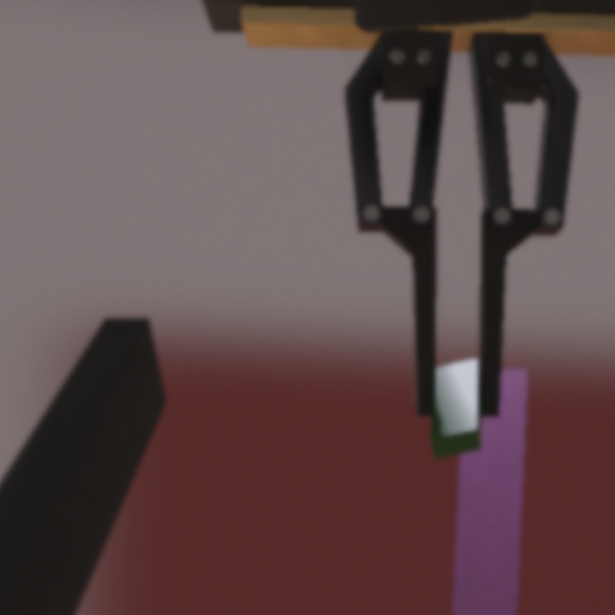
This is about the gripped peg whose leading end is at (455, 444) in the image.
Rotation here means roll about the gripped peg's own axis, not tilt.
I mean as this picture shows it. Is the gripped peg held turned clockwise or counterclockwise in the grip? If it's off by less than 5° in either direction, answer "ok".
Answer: counterclockwise

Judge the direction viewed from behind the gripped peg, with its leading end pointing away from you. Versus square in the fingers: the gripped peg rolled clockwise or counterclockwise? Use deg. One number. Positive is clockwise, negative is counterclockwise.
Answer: 16
